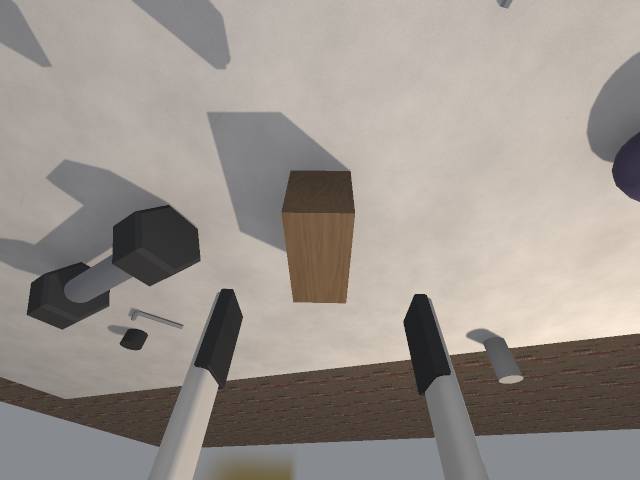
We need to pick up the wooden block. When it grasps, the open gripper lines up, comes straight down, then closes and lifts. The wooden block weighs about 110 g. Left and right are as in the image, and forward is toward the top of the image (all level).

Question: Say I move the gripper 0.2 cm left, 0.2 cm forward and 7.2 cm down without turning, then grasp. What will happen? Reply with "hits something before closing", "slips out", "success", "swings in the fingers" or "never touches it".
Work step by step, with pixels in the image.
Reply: Open fingertips: (262, 205) and (381, 208)
Their height above the table: 2.9 cm
Way in: clear.
The fingers overlap it by 1.9 cm from their tips.
Width at the pads: 4.0 cm
Once gripped, the pads press on it head-on.
Weight: about 110 g
Center of mass: (320, 241), 3.6 cm horizontally from the middle of where it's gripped
The pads can hold that.
Answer: success
